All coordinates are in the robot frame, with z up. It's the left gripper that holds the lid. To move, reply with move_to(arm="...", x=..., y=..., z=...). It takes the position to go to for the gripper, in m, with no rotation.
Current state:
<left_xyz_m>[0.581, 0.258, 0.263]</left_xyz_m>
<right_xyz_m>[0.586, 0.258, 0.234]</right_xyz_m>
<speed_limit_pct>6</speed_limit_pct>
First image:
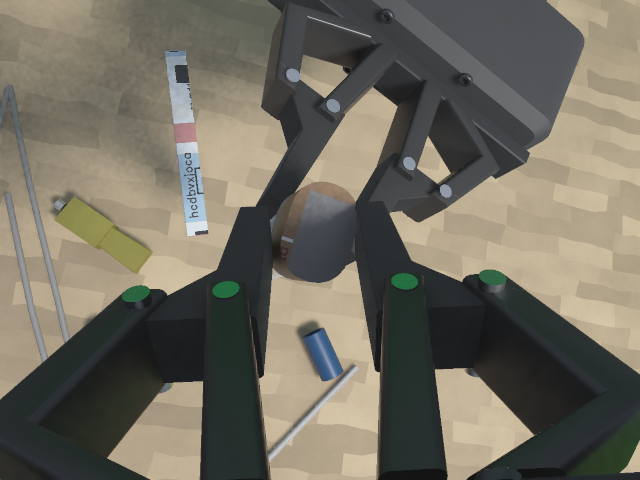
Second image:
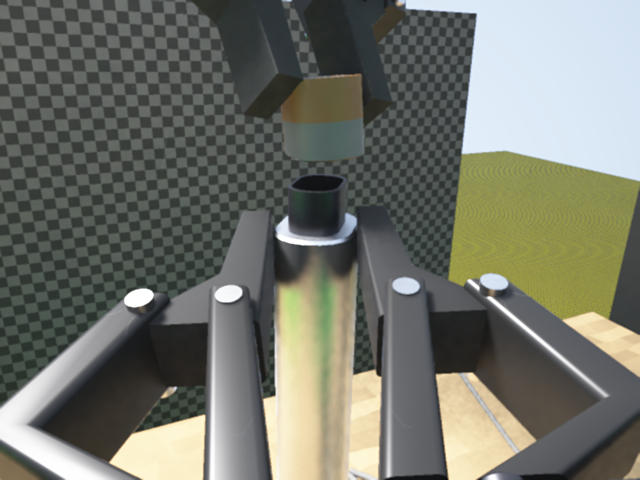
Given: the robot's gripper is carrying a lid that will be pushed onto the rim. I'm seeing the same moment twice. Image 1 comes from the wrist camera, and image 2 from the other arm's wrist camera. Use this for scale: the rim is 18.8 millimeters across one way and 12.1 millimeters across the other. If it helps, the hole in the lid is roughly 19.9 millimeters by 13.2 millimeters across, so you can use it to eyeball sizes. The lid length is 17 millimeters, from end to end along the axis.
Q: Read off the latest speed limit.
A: 6%
